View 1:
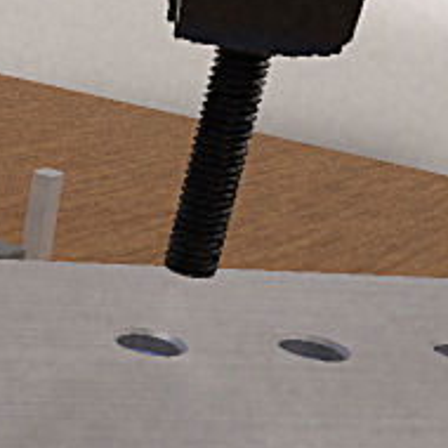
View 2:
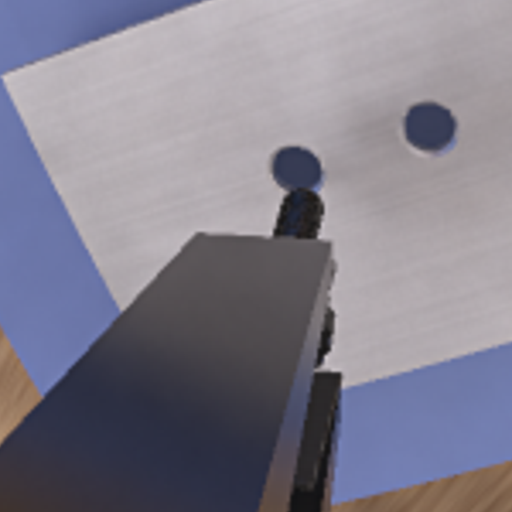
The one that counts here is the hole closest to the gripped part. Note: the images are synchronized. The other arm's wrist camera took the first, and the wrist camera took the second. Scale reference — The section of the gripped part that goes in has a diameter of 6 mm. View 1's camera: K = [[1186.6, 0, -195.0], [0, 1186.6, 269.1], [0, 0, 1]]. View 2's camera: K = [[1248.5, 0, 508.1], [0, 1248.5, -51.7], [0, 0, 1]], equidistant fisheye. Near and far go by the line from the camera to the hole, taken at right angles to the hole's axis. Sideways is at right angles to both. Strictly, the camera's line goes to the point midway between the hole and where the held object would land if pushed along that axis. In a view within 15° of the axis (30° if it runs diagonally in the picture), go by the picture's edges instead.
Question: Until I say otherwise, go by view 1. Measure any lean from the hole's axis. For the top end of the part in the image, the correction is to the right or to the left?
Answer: left
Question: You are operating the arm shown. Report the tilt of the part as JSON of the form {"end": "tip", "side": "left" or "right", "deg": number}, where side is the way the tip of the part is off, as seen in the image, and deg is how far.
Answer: {"end": "tip", "side": "left", "deg": 2}
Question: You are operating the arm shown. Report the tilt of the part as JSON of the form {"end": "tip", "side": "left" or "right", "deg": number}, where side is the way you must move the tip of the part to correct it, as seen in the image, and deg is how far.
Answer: {"end": "tip", "side": "right", "deg": 2}
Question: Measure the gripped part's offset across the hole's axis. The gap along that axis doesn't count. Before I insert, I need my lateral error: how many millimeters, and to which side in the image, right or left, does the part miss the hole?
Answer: 2.7 mm, right
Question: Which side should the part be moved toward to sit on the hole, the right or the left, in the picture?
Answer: left
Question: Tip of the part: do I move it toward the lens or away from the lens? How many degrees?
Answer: Toward the lens, 3°
